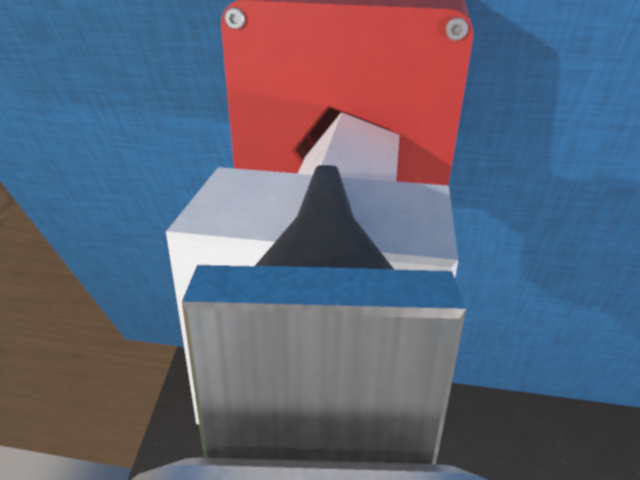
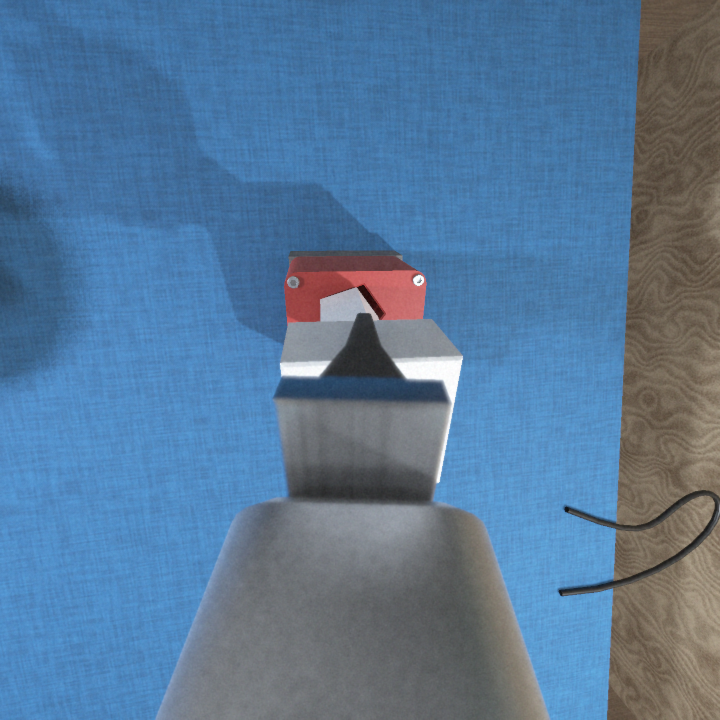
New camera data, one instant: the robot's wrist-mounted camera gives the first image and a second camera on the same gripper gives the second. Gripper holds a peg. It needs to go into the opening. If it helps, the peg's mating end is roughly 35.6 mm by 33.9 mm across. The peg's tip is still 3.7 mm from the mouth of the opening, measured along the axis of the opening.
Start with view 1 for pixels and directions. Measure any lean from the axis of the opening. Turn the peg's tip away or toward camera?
toward

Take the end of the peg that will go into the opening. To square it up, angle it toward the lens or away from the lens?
Toward the lens

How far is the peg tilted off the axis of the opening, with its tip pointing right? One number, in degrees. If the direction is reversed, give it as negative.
-1
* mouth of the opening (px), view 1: (343, 155)
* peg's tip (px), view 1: (355, 160)
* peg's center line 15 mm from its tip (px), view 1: (351, 177)
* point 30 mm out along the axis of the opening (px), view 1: (330, 193)
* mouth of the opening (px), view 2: (353, 314)
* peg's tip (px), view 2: (346, 316)
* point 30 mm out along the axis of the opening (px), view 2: (360, 332)
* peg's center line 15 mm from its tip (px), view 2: (348, 326)
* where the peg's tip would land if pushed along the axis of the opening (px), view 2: (345, 314)
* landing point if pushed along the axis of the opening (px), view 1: (356, 156)

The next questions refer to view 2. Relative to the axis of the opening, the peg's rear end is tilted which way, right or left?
left

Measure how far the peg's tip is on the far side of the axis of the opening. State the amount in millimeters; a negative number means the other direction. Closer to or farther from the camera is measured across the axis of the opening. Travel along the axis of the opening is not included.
-2

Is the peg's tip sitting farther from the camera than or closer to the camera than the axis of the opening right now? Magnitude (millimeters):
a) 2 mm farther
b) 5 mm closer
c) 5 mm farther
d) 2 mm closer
d
